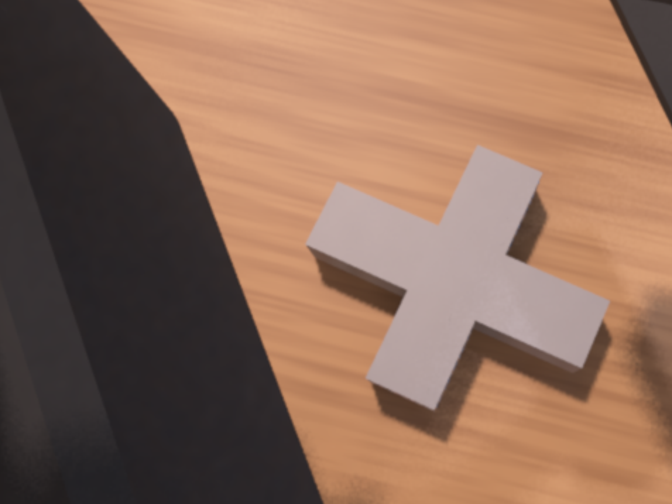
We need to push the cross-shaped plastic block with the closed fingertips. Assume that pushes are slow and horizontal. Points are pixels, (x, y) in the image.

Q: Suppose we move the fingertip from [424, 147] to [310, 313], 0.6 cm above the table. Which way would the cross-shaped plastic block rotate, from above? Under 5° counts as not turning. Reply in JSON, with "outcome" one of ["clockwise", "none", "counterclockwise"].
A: {"outcome": "counterclockwise"}
